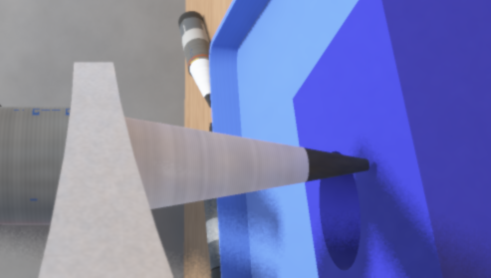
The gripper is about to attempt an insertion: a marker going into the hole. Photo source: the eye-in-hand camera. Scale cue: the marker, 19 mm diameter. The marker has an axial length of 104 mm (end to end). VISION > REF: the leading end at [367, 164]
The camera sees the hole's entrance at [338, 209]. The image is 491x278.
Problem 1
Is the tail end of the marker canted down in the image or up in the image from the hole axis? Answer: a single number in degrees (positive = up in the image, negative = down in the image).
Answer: 0
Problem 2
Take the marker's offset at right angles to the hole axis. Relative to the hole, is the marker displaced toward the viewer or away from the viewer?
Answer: Toward the viewer
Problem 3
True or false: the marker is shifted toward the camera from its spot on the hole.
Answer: True
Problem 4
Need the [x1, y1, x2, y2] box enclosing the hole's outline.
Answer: [319, 151, 360, 270]
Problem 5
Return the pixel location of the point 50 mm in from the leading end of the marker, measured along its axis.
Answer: [61, 164]
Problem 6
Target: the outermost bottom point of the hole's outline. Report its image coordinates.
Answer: [342, 270]
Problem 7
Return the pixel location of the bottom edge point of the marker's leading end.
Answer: [367, 170]
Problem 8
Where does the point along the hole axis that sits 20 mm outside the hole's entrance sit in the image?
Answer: [231, 209]
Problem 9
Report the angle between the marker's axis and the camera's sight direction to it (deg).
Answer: 69°
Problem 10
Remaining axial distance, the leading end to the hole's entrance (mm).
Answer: 1.4 mm
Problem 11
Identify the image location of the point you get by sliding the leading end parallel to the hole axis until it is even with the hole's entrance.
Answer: [375, 164]
